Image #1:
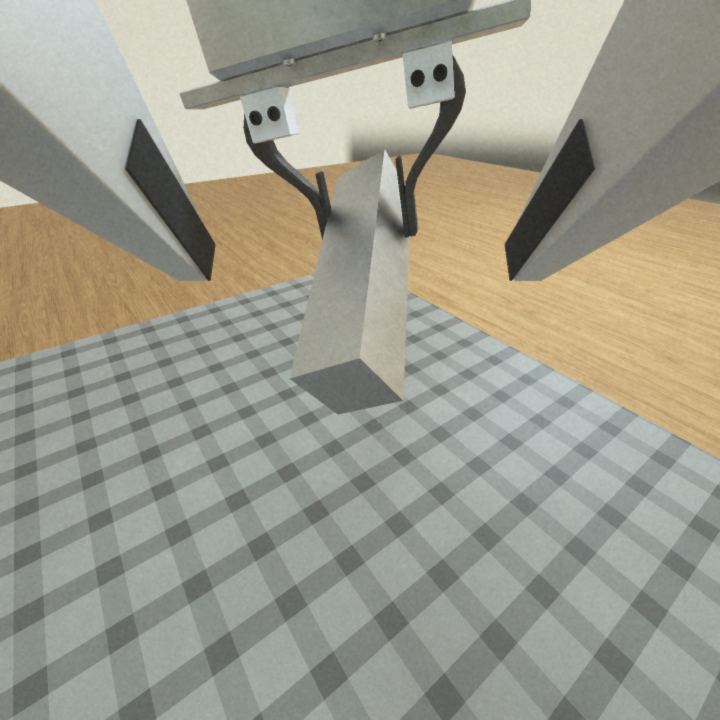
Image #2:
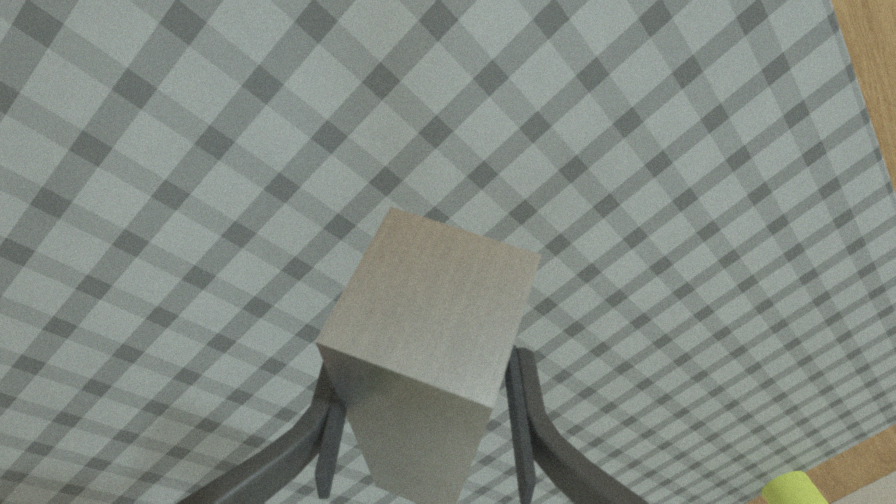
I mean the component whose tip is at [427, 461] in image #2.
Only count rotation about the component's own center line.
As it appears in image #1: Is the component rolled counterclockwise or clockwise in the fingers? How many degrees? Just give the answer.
Counterclockwise, 19°
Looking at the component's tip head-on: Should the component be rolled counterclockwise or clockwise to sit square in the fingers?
Clockwise
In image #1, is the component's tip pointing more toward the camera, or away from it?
Toward
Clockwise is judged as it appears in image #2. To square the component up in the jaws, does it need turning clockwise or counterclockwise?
Counterclockwise
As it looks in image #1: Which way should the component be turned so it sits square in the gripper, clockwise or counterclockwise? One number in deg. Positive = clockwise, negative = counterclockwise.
19
